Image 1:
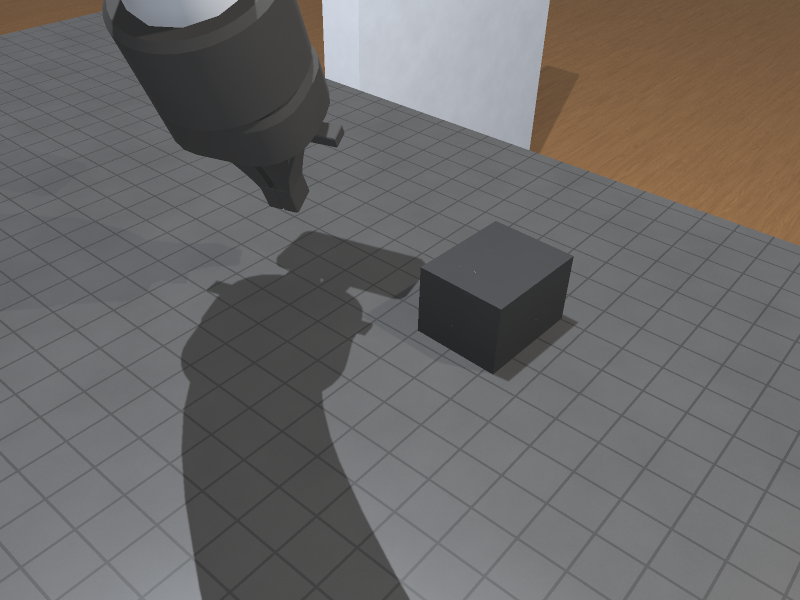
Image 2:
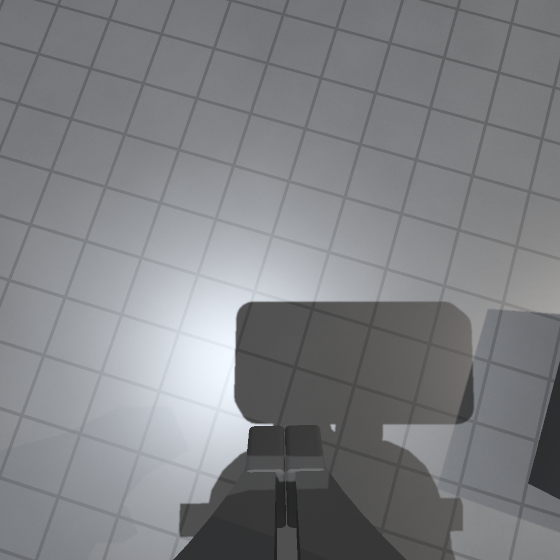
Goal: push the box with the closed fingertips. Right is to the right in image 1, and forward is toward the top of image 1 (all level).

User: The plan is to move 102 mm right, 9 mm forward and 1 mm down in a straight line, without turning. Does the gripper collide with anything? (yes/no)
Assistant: no
